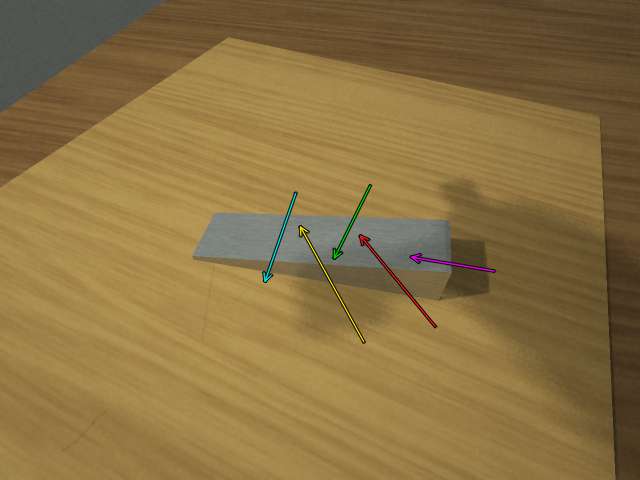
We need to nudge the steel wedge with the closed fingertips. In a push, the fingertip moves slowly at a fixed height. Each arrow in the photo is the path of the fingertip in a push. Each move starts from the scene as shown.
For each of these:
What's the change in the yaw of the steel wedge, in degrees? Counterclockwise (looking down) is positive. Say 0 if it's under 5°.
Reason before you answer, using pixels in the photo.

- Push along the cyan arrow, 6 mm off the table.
Center of mass: [347, 249]
Path: [295, 193] to [265, 281]
Looking along the push, its line passes 34 mm right of the center of mass.
Pushing on the right turns it counterclockwise.
Answer: 41

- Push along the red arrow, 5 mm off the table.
Center of mass: [347, 249]
Path: [435, 326] to [360, 236]
Looking along the push, its line passes 11 mm right of the center of mass.
Pushing on the right turns it counterclockwise.
Answer: 34
